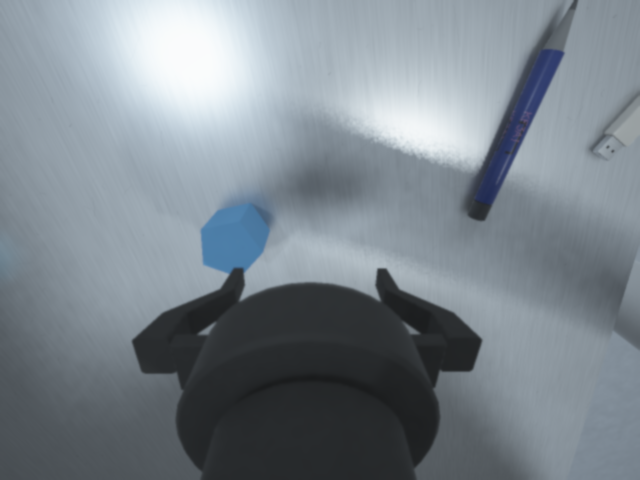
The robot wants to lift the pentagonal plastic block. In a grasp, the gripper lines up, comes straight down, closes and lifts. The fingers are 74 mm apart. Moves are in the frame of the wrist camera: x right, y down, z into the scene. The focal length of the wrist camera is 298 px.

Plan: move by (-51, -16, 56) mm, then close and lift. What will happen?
It's held firmly, and lifts cleanly.

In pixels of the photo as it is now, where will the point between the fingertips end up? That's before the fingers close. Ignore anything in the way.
(245, 245)

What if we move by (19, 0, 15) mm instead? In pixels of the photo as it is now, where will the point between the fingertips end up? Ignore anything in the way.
(343, 274)

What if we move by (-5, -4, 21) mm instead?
(303, 266)

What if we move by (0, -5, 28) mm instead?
(312, 264)

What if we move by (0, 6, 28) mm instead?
(312, 280)
